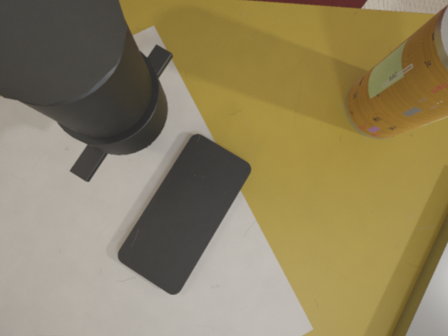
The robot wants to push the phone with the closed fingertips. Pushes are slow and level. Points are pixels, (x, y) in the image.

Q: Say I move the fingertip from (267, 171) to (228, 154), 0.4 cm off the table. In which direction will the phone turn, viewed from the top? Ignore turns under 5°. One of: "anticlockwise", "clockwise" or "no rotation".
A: anticlockwise
